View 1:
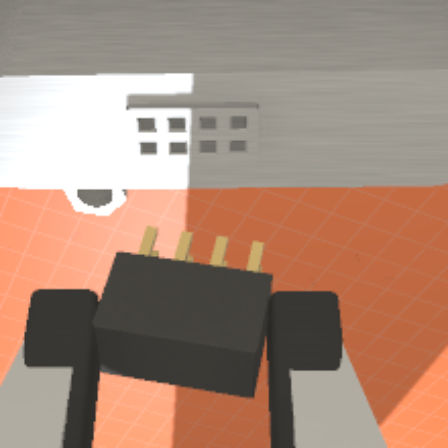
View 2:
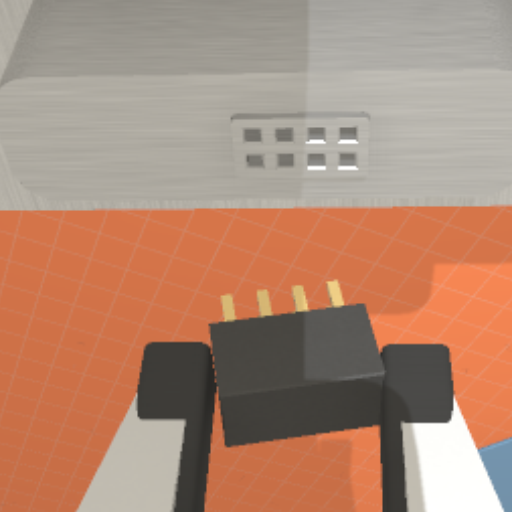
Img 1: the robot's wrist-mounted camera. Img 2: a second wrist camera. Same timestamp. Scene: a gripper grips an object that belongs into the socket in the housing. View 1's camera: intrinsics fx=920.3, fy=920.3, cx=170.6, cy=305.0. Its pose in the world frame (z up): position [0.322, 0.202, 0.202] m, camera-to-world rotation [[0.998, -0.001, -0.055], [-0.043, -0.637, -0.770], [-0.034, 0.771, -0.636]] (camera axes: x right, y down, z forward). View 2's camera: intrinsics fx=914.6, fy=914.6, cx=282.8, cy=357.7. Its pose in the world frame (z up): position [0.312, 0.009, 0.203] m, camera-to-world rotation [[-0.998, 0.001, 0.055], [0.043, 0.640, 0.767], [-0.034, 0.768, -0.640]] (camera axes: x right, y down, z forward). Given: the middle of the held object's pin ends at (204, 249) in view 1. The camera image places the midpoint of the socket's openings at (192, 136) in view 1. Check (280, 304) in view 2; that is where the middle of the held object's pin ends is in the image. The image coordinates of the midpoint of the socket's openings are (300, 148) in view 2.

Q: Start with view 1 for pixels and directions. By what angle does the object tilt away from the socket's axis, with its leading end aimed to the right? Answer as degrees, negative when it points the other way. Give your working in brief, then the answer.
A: Leading end at (204, 249)
20 mm back along its center line: (174, 362)
If it were straight, that would be at (203, 362)
The difference has a component of 28.7 px to the left
At about 7.69 px/mm, that's 28.7 / 7.69 = 3.7 mm
Its back end leans asin(3.7 / 20) = 11° that way, so its leading end points to the right
Final answer: 11
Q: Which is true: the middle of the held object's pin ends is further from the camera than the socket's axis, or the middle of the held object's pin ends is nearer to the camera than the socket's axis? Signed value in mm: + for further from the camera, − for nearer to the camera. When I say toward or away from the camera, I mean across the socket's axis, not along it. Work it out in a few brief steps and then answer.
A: View 1: leading end at (204, 249), socket at (192, 136)
View 2: leading end at (280, 304), socket at (300, 148)
Let g be the gap along the axis, d the offset away from view 1's camera, and s the offset to the right in view 1
s ≈ 2.2 mm
In view 1 it looks 15.9 mm out along the axis: 0.64 g + 0.77 d - 0.01 s = 15.9
In view 2 it looks 22.0 mm out along the axis: 0.61 g - 0.8 d + 0.02 s = 22.0
Solving: g = 30.2 mm, d = -4.4 mm
Final answer: -4.4
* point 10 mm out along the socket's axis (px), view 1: (191, 177)
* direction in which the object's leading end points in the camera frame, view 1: [0.22, -0.77, 0.59]
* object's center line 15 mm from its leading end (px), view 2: (297, 382)
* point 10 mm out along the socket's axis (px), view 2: (299, 189)
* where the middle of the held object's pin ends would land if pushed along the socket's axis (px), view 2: (286, 171)
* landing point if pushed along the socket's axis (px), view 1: (206, 114)
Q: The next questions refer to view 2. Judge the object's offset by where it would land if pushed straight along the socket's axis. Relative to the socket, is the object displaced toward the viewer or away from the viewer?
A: Away from the viewer
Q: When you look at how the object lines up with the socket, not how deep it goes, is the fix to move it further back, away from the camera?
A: No
